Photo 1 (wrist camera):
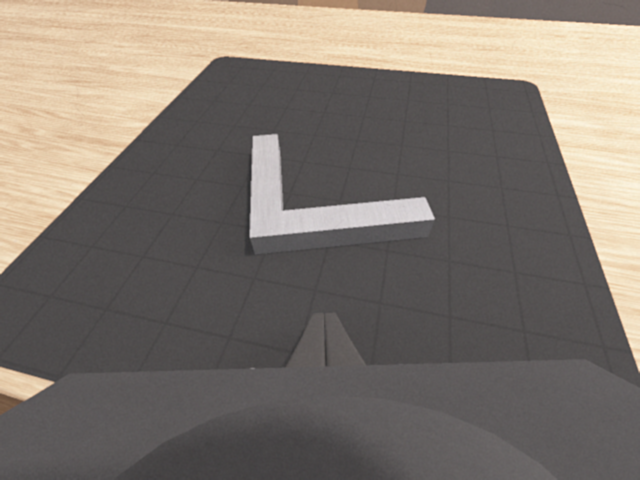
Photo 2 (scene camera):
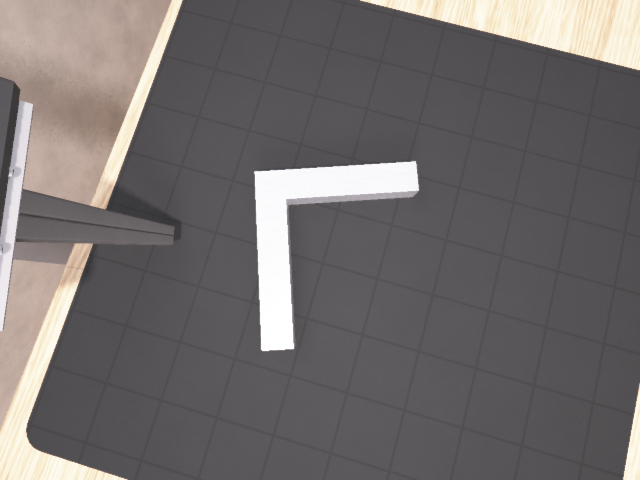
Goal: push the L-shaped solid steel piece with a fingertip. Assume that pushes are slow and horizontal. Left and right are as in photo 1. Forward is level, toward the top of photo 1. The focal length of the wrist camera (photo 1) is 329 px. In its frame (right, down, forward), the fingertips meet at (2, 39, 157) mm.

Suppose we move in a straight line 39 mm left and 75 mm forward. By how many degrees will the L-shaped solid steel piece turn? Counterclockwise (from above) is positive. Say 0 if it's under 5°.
-20
